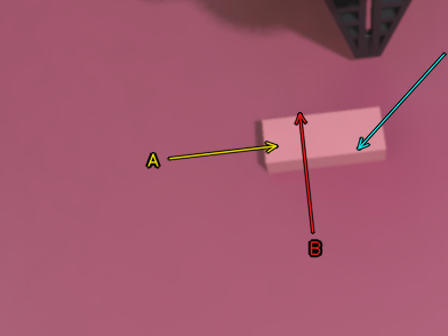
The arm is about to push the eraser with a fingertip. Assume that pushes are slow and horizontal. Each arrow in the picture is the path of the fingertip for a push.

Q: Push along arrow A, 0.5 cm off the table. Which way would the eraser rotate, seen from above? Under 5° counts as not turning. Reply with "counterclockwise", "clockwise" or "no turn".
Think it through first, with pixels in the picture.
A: The push goes from (169, 158) to (276, 146).
In the picture, it goes mostly right.
The center of mass is at (324, 140).
The push's line passes through the center of mass.
Pushing right, through the center of mass, slides it with almost no turn.
Answer: no turn
